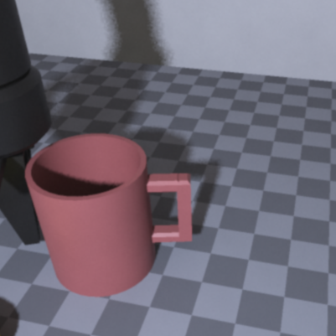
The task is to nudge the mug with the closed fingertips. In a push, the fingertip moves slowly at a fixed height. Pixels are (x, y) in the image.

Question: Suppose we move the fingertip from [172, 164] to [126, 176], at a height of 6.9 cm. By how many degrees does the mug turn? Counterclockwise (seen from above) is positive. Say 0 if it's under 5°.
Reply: 0
